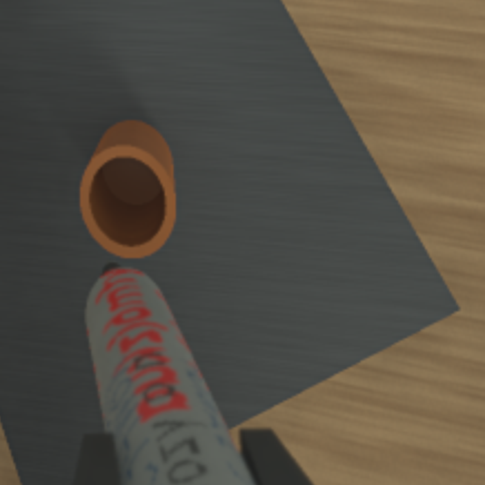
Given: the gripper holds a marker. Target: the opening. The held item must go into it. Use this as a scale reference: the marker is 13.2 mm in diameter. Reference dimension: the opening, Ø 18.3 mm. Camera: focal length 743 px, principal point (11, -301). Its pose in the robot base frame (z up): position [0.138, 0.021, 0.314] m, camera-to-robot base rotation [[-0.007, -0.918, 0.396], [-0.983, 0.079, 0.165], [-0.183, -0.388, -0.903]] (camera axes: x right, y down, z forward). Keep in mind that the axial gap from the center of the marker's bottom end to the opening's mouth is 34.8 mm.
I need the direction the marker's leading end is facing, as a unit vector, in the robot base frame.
[-0.01, 0.16, -0.99]
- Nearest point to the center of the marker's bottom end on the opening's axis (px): (120, 239)
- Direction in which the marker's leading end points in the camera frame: [0.02, 0.40, 0.92]
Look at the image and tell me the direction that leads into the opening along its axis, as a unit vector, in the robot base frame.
[0.00, 0.00, -1.00]
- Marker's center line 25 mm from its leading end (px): (123, 307)
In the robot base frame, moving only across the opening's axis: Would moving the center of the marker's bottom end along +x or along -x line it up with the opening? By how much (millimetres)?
+x, 4.0 mm
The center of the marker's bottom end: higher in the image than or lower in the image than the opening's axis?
Lower
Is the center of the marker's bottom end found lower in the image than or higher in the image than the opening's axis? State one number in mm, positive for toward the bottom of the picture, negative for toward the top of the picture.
4.0
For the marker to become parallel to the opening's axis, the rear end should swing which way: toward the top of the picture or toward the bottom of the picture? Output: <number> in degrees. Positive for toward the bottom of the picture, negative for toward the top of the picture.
0
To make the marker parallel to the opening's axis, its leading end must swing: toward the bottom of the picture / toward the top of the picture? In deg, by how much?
0°
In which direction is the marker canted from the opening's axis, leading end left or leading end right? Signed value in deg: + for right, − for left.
-9
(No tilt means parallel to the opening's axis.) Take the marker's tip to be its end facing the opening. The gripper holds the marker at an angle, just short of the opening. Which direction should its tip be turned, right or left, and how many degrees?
Right, 9 degrees
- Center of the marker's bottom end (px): (109, 263)
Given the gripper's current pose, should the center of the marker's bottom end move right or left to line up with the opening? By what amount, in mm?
Right, 2.3 mm
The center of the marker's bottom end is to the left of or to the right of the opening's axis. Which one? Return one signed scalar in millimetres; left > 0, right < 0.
2.3
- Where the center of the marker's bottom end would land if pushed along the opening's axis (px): (118, 219)
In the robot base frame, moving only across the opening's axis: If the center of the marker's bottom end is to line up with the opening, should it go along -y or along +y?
-y
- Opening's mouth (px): (127, 200)
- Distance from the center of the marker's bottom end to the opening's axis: 4.6 mm
